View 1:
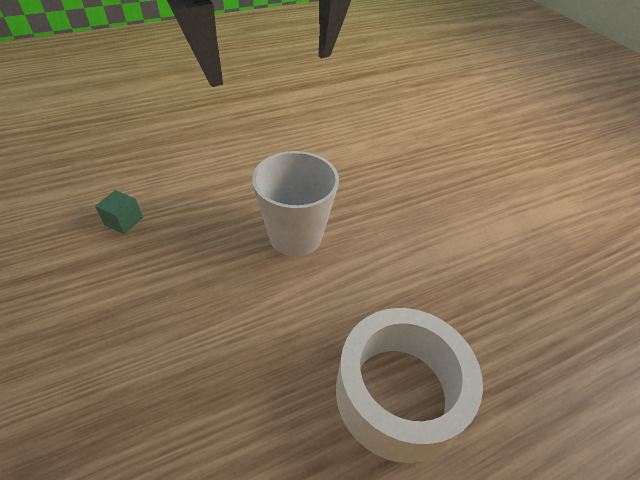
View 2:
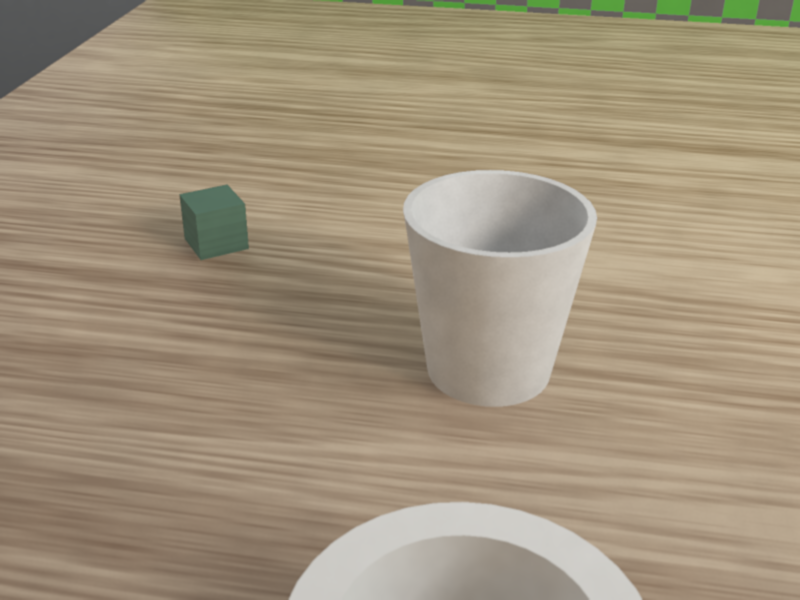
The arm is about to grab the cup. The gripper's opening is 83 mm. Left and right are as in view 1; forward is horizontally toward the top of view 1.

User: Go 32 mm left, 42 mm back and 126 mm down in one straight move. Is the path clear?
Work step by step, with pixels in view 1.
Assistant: Path of the gripper's tip: [273, 70] to [239, 223]
Height above the table: 188 mm to 63 mm
Nothing is in the way.
Answer: Yes
